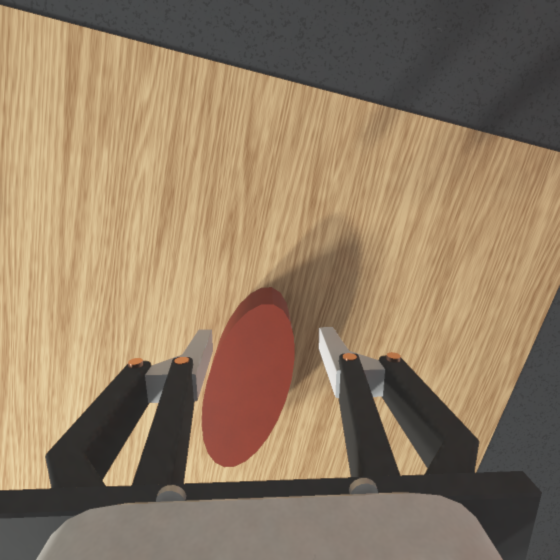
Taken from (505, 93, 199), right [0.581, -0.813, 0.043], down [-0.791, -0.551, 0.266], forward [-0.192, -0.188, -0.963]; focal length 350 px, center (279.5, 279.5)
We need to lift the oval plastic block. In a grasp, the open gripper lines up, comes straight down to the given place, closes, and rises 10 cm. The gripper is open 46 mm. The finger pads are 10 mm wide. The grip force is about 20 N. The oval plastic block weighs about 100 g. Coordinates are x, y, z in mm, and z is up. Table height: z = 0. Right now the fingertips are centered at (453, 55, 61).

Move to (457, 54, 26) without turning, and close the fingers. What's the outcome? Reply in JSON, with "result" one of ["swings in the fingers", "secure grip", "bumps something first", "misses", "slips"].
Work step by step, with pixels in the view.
Open fingertips: (228, 306) and (316, 304)
Their height above the table: 26 mm
Way in: clear.
The fingers overlap it by 5 mm from their tips.
They meet a corner or a slope.
That's too steep for friction to hold.
Answer: {"result": "slips"}
